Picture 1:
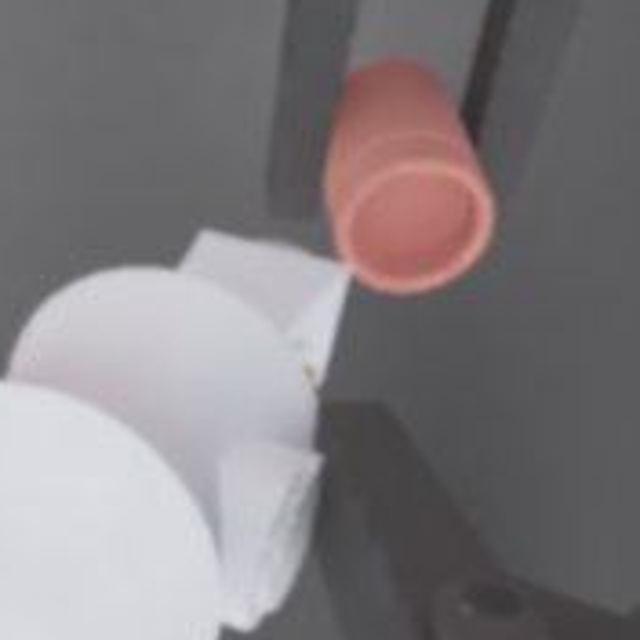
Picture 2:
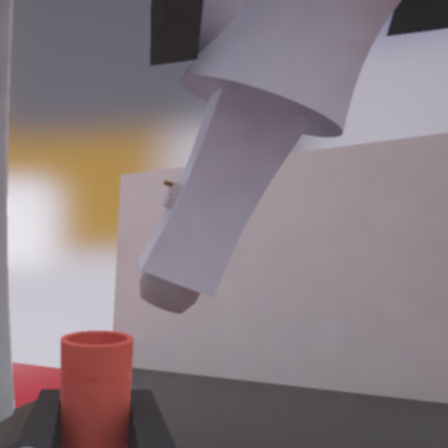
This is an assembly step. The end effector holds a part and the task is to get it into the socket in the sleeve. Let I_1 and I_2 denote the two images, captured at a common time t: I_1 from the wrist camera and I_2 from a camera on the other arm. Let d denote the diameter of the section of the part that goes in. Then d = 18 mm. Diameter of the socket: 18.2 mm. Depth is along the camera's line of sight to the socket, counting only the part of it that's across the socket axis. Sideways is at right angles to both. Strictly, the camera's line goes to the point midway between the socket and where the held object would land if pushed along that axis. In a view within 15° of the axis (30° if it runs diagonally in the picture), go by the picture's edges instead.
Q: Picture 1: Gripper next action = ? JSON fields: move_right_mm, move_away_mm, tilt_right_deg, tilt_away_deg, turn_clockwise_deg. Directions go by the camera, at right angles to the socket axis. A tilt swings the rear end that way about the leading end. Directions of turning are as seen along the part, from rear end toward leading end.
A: {"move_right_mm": 20.4, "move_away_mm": 0.0, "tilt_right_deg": 17, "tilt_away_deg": 14, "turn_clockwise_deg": 0}
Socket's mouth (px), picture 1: [413, 228]
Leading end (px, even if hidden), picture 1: [278, 288]
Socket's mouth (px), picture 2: [96, 337]
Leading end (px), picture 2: [161, 303]
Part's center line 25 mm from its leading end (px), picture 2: [203, 217]
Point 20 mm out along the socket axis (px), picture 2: [98, 267]
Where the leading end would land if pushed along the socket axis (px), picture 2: [158, 332]
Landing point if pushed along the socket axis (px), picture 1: [275, 261]

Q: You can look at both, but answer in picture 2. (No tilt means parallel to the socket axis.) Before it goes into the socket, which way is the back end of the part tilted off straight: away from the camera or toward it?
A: The back end is tilted 6° toward the camera.

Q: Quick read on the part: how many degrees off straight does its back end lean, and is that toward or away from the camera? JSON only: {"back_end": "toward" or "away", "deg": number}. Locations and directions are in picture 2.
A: {"back_end": "toward", "deg": 6}
